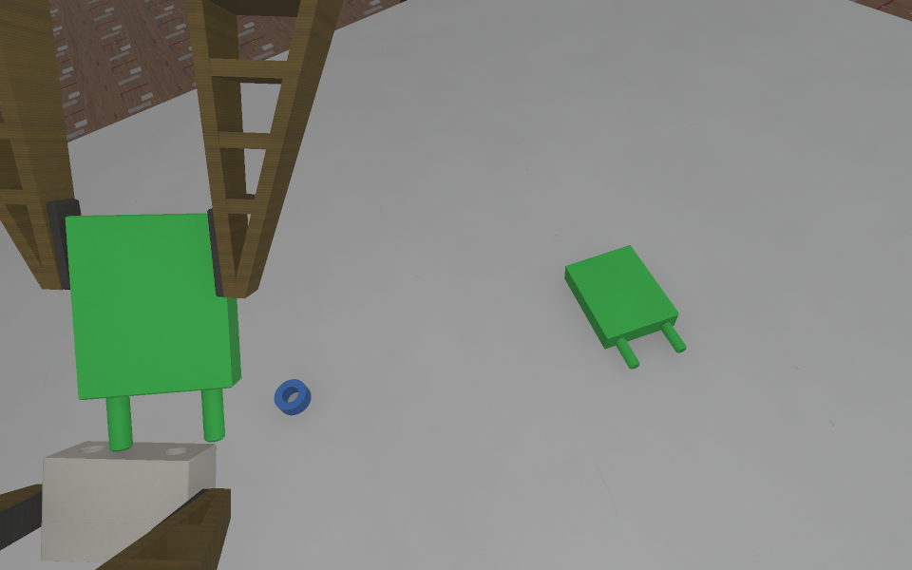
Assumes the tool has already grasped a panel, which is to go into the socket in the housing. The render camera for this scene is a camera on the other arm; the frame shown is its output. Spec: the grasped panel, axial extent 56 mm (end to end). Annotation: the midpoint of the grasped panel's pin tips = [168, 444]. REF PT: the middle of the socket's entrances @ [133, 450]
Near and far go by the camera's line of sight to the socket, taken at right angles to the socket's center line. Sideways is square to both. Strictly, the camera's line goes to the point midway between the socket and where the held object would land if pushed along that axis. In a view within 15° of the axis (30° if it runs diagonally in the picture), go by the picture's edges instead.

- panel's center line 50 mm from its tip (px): [155, 242]
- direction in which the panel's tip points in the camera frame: [0.04, 1.00, 0.04]
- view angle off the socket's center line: 75°
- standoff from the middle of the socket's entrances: 1.6 mm
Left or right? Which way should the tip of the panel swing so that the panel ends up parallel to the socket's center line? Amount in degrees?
left, 4°
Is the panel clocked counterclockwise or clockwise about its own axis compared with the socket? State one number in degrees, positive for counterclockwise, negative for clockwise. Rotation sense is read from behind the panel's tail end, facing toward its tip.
12
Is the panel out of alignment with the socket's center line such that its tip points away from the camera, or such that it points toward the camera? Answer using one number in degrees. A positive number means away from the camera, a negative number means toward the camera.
1
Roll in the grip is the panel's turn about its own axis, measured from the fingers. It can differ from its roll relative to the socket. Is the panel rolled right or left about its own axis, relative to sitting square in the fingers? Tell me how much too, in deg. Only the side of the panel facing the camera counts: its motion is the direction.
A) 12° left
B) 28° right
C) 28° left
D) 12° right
D
